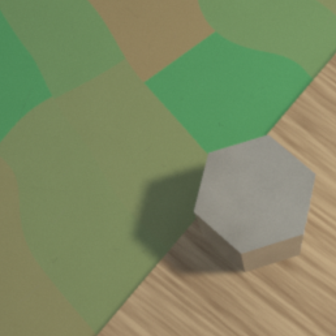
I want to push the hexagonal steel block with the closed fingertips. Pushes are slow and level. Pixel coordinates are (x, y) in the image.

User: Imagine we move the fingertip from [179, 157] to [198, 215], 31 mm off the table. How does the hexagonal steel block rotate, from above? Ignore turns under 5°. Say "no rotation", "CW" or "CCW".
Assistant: CCW
